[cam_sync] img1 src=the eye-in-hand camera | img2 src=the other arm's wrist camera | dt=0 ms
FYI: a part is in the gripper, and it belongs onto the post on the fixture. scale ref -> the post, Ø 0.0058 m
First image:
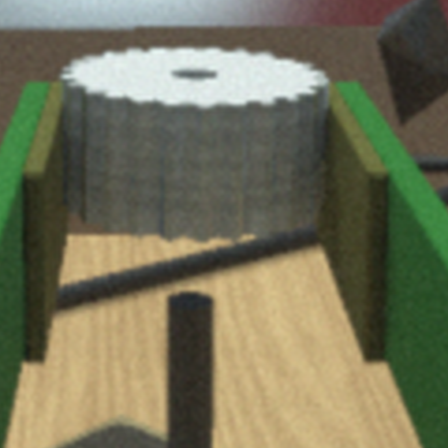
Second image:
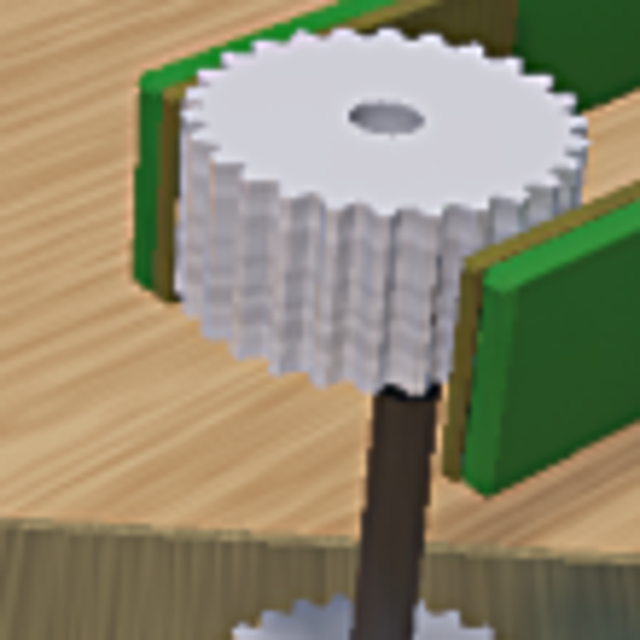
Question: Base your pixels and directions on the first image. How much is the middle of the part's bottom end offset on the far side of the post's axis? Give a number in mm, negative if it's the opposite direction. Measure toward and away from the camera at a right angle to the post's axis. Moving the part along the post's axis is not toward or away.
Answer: 5

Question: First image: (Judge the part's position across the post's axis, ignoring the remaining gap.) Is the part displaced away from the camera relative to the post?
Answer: Yes

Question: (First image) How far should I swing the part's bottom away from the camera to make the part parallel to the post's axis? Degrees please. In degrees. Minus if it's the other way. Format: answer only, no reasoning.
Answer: 0

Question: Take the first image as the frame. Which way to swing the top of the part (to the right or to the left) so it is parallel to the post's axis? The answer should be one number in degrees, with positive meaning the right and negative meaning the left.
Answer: -1

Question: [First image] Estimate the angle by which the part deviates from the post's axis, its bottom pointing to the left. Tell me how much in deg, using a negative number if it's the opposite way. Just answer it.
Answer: 1
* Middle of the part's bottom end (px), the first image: [191, 198]
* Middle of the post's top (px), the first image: [190, 300]
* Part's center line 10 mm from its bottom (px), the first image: [193, 119]
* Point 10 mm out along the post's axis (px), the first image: [190, 219]
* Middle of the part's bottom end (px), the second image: [371, 291]
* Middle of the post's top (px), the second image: [408, 383]
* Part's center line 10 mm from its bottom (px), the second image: [381, 181]
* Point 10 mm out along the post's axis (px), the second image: [419, 281]
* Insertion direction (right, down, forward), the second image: [-0.08, 0.78, 0.62]
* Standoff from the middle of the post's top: 11 mm
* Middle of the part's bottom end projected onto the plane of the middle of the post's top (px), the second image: [361, 403]
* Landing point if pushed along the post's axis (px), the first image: [191, 283]
